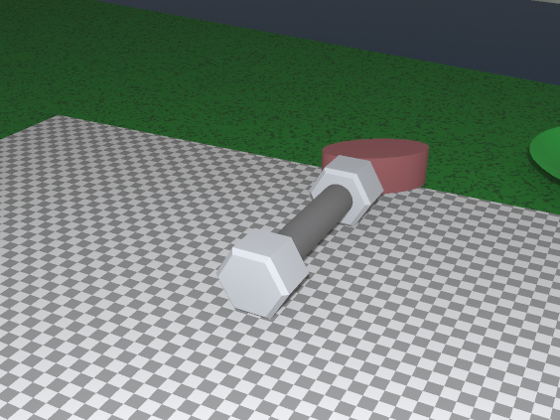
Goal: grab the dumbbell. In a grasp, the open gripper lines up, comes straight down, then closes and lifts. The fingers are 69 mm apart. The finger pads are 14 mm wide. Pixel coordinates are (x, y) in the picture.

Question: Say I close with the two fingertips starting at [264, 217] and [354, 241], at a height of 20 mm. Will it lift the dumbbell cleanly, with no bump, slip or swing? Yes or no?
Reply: Yes
